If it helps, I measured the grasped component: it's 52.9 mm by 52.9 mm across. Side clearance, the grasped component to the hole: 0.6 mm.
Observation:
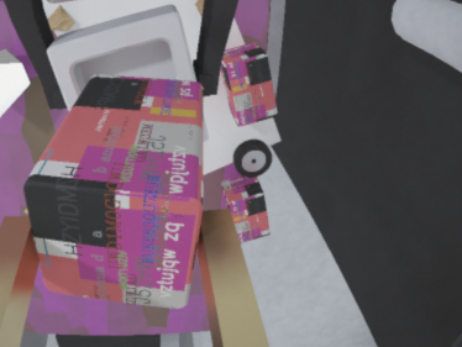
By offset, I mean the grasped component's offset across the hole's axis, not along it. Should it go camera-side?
Yes.
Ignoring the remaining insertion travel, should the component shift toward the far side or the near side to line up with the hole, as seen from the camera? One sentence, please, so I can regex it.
It should shift toward the near side.
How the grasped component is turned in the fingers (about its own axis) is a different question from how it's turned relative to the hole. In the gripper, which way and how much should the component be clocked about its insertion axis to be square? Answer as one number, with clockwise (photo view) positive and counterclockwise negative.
-4°
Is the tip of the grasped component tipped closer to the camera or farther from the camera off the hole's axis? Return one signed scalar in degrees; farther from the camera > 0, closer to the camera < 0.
-3
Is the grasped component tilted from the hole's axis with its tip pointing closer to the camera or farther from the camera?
closer
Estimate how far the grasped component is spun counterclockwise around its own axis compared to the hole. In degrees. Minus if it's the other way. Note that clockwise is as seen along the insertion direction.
-17
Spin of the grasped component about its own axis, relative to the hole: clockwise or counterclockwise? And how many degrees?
17° clockwise
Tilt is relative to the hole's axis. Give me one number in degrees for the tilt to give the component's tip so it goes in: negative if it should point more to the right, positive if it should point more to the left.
+8°
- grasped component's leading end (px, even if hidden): (144,127)
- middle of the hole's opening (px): (132,97)
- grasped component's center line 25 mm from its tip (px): (137,155)
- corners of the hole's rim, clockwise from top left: (70,65), (167,39), (190,127), (100,149)
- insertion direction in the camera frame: [-0.02, -0.48, 0.88]
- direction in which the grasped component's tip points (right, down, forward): [0.12, -0.52, 0.85]
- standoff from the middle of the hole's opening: 29.9 mm
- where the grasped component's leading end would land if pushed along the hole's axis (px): (143,103)
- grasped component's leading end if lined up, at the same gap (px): (131,121)
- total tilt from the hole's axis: 9°
